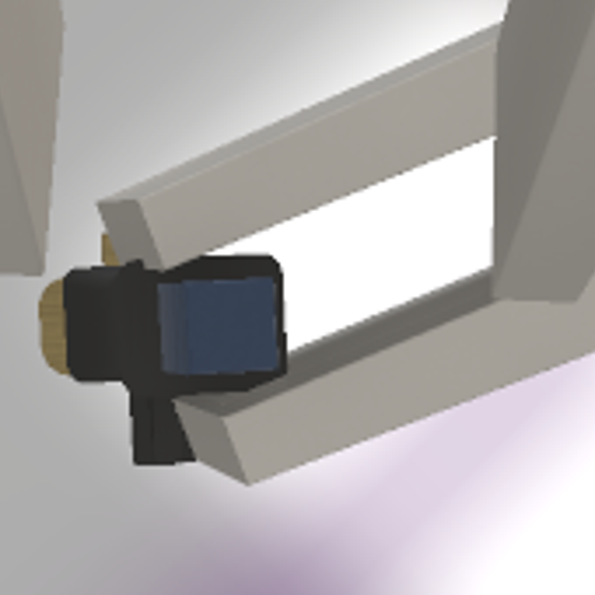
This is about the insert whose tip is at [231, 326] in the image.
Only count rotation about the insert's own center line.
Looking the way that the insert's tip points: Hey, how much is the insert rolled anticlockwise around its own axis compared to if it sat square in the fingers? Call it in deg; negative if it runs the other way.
19
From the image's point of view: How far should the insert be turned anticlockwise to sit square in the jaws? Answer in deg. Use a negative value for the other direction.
19
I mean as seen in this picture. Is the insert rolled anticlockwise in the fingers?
no
